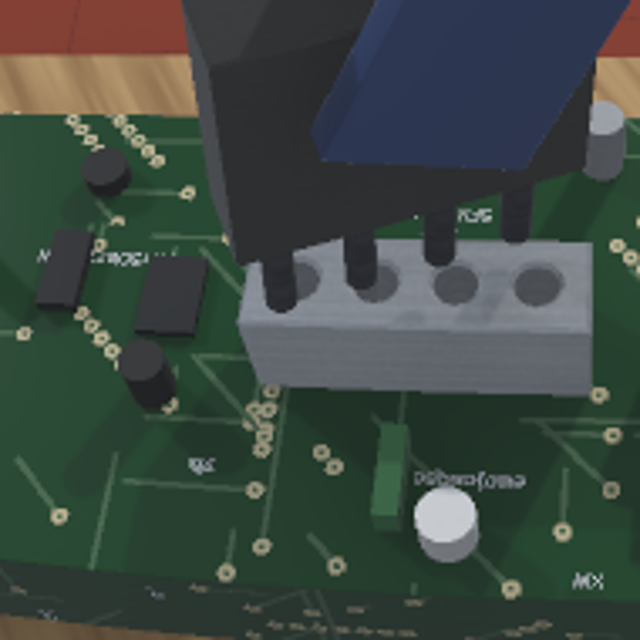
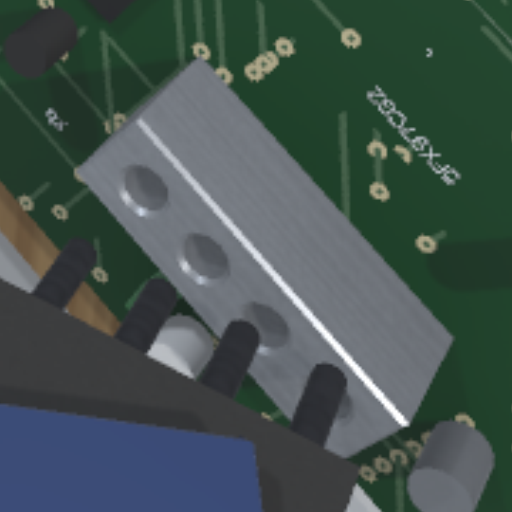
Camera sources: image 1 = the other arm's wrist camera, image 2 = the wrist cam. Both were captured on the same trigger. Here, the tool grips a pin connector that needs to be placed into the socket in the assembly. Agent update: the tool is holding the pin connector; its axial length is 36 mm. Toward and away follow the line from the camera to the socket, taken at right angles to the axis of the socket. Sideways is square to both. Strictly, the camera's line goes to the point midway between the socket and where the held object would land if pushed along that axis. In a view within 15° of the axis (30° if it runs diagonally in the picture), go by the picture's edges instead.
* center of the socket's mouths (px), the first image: (415, 281)
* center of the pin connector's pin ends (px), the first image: (400, 266)
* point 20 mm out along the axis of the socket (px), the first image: (393, 157)
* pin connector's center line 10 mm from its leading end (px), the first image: (399, 197)
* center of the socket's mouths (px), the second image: (232, 294)
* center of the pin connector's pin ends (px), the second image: (201, 313)
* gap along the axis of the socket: 4 mm
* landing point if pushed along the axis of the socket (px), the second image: (220, 289)
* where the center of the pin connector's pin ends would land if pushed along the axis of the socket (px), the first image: (404, 287)
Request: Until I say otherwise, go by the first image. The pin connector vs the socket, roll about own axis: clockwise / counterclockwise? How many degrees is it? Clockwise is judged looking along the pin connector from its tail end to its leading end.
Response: counterclockwise, 26°
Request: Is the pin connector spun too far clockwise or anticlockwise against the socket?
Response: anticlockwise
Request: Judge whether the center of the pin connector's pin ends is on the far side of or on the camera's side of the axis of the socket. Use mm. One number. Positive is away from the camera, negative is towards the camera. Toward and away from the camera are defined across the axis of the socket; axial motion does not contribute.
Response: 0
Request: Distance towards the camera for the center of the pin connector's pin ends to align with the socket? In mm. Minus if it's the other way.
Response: 0
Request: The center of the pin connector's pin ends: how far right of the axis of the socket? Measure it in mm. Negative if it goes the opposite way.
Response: -1
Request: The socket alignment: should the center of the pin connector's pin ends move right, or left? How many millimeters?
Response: right, 1 mm
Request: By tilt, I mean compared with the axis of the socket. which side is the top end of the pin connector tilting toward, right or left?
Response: right
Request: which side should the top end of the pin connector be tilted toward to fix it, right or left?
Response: left
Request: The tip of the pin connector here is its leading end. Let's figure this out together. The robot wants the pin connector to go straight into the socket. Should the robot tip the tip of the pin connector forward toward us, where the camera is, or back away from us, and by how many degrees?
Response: Back away from us, 4 degrees.
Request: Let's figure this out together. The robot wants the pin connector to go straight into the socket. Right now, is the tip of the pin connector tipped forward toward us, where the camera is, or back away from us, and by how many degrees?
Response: Forward toward us, 4 degrees.
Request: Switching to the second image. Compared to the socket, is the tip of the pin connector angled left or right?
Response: Left.
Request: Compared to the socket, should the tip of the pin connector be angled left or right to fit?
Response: Right.
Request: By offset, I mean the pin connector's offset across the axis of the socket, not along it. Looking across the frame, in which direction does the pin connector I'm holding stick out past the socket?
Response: To the left.
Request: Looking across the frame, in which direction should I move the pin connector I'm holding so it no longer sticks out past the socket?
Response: To the right.
